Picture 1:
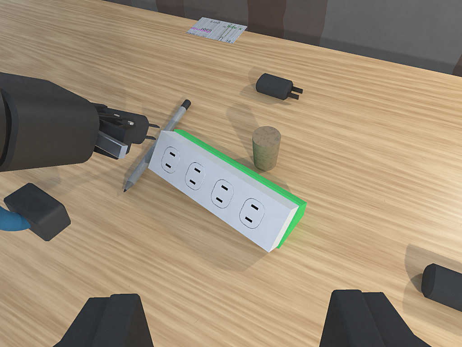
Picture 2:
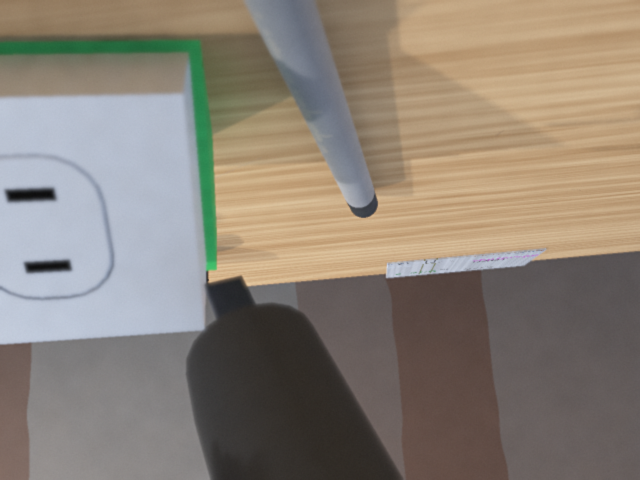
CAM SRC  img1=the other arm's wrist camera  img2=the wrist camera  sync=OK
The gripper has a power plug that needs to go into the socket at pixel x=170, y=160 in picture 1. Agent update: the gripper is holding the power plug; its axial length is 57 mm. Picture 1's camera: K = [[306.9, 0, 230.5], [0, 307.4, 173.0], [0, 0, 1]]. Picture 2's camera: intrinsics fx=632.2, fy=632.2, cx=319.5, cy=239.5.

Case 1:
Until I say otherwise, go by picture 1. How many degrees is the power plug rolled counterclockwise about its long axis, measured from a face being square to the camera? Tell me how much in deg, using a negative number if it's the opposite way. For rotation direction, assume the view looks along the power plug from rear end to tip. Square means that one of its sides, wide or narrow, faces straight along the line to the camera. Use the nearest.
-15

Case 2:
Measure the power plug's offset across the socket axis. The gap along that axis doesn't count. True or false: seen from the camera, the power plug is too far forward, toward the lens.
False

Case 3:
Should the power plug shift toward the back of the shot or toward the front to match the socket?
Toward the front

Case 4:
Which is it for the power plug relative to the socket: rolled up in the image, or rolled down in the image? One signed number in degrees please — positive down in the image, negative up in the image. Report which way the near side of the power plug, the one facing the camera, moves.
-3

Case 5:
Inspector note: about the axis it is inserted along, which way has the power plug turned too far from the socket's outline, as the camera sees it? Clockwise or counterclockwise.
counterclockwise

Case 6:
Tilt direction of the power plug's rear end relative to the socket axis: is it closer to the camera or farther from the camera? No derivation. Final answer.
farther
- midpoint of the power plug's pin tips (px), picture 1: (156,132)
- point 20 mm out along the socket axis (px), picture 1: (156,160)
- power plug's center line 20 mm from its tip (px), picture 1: (139,129)
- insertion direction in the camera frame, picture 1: [0.49, -0.06, 0.87]
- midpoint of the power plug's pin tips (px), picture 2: (226,312)
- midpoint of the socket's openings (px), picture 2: (39,232)
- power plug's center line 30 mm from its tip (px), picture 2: (281,442)
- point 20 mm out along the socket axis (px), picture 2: (2,312)
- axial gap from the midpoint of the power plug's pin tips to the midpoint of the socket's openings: 1 mm
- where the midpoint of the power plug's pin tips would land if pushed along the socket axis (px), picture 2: (226,309)
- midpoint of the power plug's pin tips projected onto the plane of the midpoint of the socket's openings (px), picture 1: (157,132)
